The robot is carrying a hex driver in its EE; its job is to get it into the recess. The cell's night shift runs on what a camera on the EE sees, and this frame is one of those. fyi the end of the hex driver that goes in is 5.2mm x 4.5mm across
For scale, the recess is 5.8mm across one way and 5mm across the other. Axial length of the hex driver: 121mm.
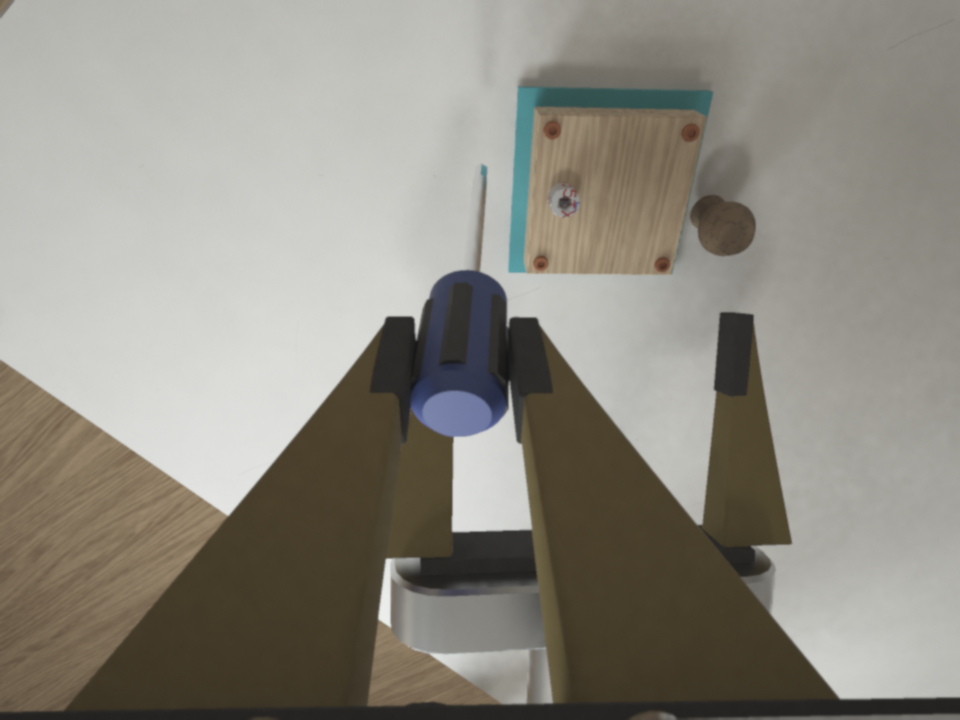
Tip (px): [481, 169]
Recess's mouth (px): [565, 203]
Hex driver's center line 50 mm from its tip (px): [474, 241]
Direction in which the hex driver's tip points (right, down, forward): [0.05, -0.68, 0.73]
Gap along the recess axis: 6 mm
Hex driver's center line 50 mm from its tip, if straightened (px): [485, 214]
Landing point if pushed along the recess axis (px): [480, 165]
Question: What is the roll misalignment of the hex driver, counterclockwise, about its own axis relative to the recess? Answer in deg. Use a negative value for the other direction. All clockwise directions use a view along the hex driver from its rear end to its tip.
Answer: +0.1
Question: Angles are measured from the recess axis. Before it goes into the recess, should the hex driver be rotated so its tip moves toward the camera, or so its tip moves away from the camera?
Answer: It should be rotated so its tip moves away from the camera.
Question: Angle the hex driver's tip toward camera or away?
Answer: away
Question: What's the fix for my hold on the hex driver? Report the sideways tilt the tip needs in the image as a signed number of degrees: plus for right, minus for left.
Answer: -7.0°
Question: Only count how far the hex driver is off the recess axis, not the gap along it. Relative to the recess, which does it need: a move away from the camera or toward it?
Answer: away
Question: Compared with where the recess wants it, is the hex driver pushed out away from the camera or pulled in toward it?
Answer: Pulled in
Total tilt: 10.7°
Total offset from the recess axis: 36 mm
